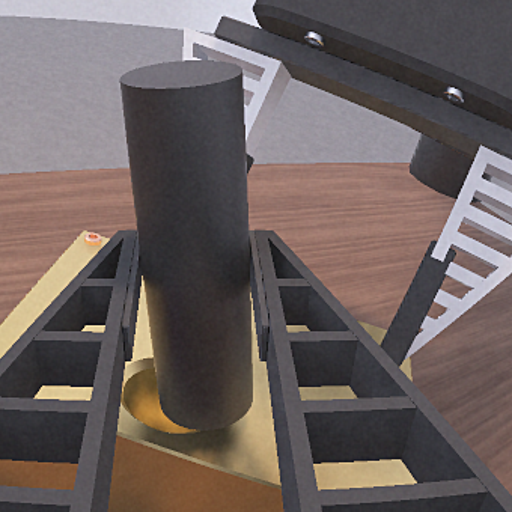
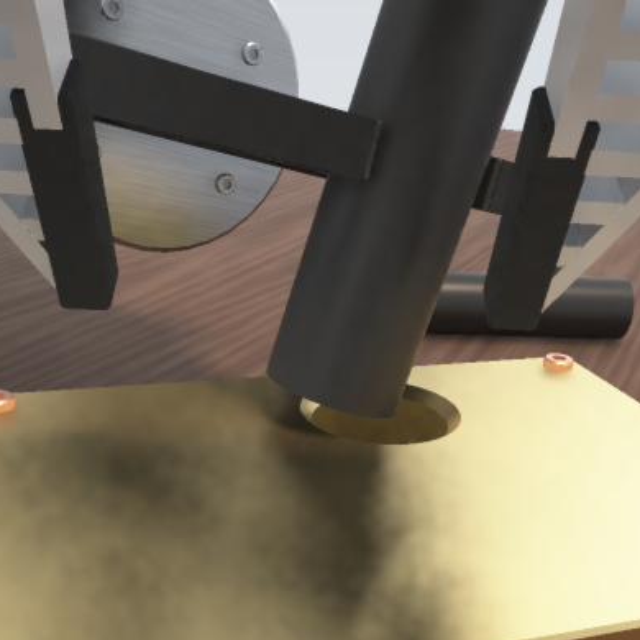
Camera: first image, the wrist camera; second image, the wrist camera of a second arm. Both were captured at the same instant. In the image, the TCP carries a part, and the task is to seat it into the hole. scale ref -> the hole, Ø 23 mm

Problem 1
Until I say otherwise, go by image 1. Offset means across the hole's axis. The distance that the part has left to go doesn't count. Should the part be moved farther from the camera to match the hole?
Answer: Yes

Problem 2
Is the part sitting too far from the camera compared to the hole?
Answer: No

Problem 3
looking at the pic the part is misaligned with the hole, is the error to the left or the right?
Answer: to the right

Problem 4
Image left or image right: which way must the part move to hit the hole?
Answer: Image left

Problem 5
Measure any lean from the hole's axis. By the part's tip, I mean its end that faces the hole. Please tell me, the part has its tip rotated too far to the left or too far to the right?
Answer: Too far to the right.

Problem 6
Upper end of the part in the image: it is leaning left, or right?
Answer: left
